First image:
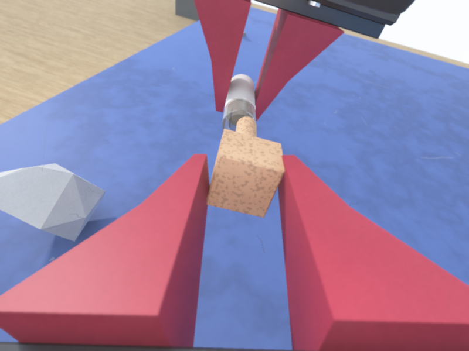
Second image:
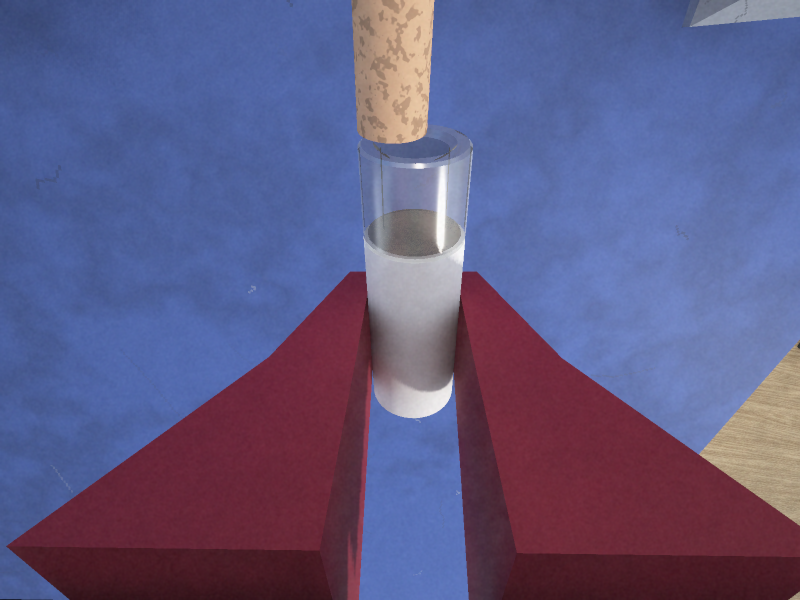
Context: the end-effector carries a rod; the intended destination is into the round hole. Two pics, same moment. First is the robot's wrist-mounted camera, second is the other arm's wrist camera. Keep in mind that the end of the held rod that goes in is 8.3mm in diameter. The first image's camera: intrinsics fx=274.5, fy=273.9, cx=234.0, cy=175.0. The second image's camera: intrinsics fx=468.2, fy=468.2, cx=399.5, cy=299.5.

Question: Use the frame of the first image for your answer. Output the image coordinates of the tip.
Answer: (246, 125)

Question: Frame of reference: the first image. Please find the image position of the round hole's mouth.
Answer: (239, 125)

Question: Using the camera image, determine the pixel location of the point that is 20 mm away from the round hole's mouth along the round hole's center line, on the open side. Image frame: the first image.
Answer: (237, 151)

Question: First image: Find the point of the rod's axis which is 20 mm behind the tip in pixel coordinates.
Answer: (245, 149)

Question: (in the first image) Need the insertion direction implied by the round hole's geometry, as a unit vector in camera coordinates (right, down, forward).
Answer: [0.04, -0.61, 0.79]

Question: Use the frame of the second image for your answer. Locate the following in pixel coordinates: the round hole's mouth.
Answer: (415, 141)

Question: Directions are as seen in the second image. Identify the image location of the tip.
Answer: (392, 129)

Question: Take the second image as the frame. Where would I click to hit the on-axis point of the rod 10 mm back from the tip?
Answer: (392, 35)

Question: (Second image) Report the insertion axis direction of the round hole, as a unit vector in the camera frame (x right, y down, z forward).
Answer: [0.01, 0.78, 0.63]

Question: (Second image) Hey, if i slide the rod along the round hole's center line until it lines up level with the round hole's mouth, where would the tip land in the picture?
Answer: (392, 147)

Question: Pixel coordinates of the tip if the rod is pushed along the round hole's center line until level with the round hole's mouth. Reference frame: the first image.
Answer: (246, 123)

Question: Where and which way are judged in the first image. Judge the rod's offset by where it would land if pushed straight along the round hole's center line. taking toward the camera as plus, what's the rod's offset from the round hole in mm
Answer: +1.2 mm

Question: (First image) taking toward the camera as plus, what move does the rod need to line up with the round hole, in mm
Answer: -1.2 mm

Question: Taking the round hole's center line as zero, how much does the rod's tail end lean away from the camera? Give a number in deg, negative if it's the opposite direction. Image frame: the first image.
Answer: -3

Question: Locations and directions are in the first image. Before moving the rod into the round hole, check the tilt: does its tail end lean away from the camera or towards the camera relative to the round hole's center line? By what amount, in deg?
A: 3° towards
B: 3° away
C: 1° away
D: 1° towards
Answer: A

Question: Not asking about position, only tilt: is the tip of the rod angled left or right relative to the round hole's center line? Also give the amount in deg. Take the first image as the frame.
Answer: 1° right

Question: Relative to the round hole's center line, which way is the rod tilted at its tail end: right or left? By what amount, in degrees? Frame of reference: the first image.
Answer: 1° left
